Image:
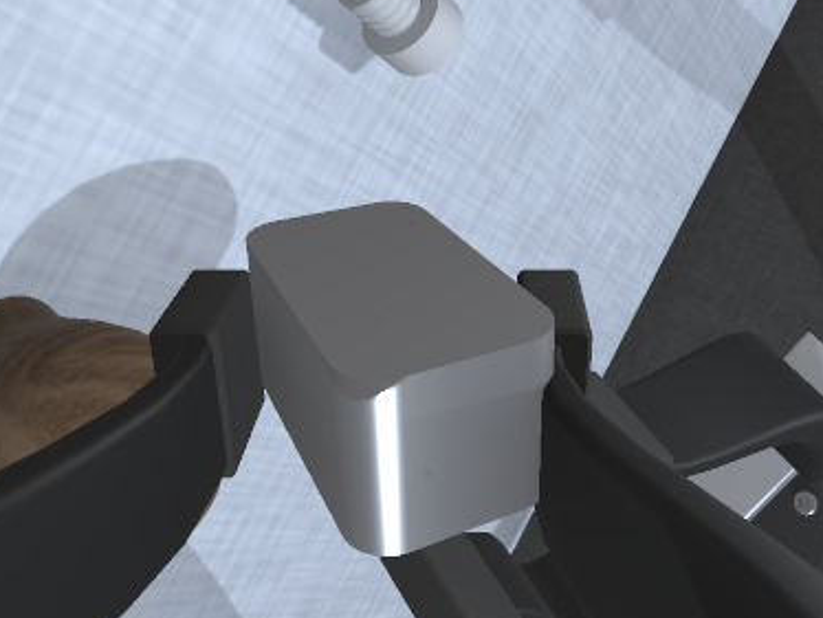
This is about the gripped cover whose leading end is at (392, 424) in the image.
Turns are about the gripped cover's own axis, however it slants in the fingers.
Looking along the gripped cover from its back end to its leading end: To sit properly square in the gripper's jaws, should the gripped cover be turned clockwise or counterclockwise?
Clockwise
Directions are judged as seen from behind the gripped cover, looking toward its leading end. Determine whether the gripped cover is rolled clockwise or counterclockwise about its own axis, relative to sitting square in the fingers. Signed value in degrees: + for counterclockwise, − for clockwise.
28
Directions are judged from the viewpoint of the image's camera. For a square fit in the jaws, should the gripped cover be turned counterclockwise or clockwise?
Clockwise
